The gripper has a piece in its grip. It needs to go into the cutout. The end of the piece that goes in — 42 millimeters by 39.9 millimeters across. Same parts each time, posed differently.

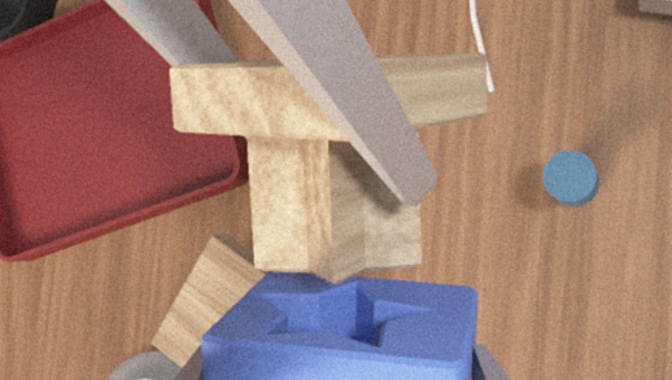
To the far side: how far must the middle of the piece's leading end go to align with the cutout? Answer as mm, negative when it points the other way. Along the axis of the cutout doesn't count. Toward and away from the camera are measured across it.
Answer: -3
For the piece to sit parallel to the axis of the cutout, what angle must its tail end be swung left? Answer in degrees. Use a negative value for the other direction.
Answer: -3
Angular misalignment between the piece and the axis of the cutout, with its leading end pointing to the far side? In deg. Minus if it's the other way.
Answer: -2
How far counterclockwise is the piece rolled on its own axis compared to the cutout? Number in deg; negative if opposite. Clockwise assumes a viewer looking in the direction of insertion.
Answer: -26
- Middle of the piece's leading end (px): x=339, y=262
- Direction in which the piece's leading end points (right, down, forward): [0.04, 0.99, 0.16]
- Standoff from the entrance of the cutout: 12 mm

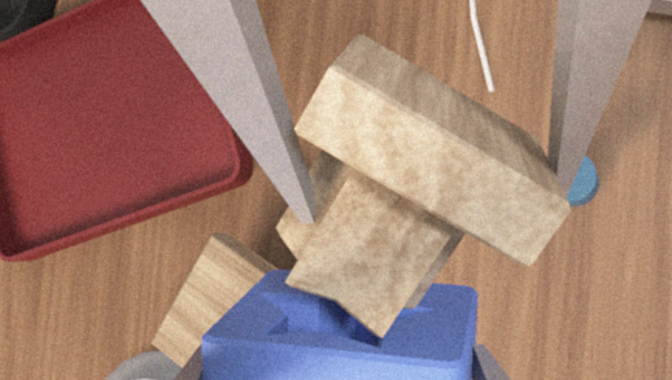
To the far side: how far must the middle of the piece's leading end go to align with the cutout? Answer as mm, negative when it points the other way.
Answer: 4
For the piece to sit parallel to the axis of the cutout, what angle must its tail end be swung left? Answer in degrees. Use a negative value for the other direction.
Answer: 29
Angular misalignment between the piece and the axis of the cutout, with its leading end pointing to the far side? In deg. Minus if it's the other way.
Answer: 9
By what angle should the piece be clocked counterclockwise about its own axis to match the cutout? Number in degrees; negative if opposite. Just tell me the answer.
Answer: -7
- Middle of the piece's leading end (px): x=340, y=282
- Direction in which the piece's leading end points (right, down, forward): [-0.49, 0.82, 0.30]
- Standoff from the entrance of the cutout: 9 mm

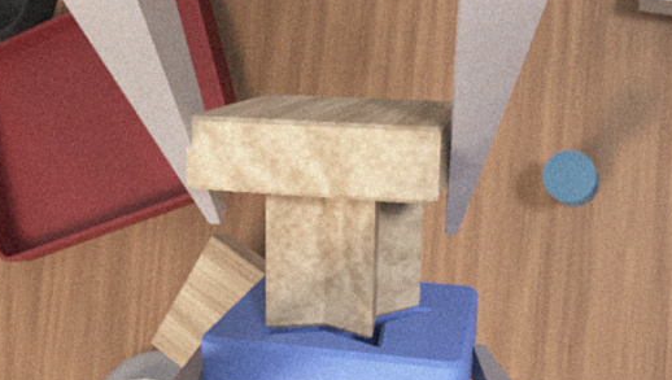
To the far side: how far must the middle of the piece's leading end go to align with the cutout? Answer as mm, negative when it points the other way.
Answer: 0
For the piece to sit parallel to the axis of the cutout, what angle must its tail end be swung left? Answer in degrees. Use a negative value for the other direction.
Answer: 0
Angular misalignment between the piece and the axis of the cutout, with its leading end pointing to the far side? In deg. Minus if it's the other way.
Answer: 0
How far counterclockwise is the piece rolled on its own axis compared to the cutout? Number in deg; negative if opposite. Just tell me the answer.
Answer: 0
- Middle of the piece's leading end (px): x=335, y=310
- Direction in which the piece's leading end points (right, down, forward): [-0.02, 0.98, 0.19]
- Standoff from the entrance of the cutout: 0 mm

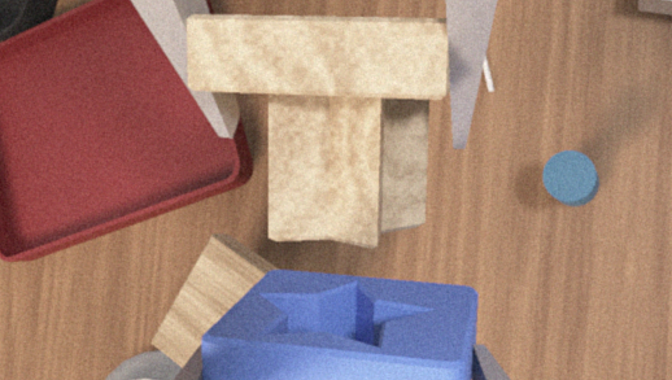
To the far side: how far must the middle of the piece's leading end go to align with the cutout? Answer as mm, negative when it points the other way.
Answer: 0
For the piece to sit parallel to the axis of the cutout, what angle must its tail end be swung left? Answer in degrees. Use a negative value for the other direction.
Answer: 0
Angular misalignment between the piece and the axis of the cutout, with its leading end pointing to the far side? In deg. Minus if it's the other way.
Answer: 0
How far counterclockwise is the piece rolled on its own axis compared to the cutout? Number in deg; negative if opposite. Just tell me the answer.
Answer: 0
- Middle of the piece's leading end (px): x=339, y=228
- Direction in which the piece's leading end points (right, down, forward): [-0.02, 0.98, 0.19]
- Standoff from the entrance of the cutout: 22 mm

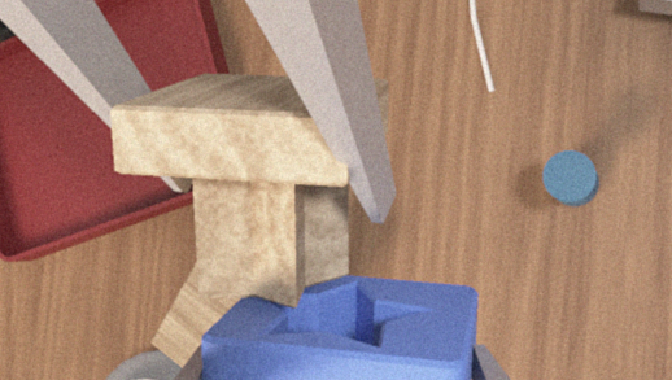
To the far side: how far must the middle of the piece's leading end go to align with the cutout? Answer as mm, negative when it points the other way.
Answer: -14
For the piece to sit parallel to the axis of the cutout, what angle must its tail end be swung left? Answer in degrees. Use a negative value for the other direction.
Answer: -1
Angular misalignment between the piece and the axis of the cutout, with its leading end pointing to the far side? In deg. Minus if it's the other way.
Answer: 4
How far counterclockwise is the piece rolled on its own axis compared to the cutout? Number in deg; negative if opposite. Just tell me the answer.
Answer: 0
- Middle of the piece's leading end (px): x=268, y=280
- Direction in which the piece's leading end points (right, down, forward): [0.00, 0.97, 0.26]
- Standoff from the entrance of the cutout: 3 mm

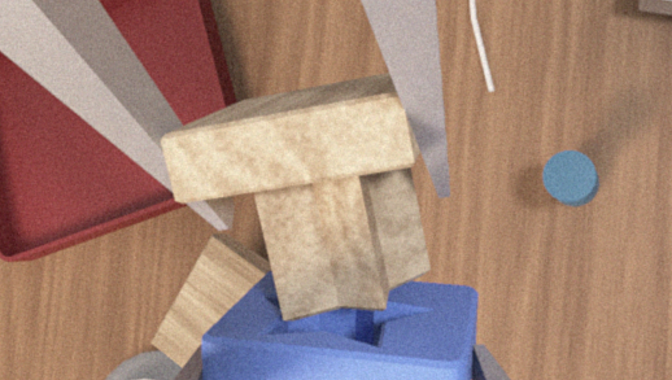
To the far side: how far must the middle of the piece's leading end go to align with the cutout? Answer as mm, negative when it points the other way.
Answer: -4
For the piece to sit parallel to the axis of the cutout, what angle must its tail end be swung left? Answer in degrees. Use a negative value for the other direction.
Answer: -13
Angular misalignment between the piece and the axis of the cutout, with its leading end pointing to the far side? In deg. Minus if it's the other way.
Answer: 0
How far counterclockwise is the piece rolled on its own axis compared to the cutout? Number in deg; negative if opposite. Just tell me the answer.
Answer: 0
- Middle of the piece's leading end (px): x=350, y=292
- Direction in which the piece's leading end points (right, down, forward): [0.20, 0.96, 0.19]
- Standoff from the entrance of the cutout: 4 mm

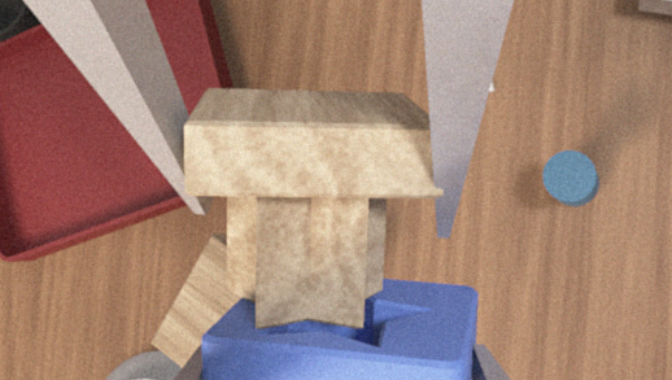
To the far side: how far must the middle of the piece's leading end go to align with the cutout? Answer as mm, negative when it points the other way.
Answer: -3
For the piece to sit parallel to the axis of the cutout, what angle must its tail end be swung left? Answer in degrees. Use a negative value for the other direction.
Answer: 1
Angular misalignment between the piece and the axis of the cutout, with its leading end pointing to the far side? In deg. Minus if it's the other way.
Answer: 2
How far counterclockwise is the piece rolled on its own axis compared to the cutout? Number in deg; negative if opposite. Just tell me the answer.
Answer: 18
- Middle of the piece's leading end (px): x=306, y=303
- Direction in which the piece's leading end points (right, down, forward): [-0.03, 0.97, 0.23]
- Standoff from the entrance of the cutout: 1 mm

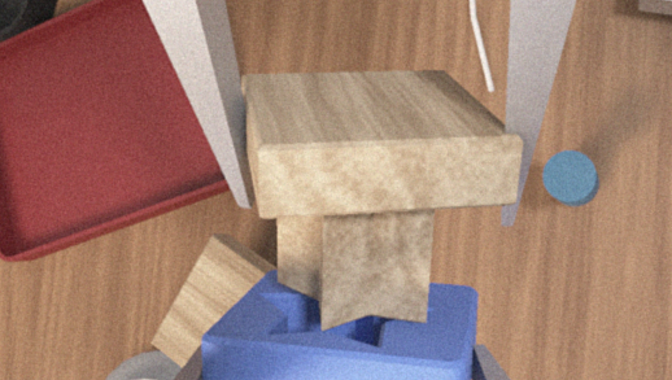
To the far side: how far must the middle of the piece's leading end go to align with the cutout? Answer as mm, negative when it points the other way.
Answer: -4
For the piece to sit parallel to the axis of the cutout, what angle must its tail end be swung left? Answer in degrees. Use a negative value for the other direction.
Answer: 1
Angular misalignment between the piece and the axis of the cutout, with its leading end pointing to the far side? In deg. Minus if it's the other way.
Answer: 11
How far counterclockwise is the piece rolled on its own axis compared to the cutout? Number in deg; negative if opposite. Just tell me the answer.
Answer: 23
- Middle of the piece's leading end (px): x=359, y=293
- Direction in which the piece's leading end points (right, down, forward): [-0.02, 0.93, 0.38]
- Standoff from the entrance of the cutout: 4 mm
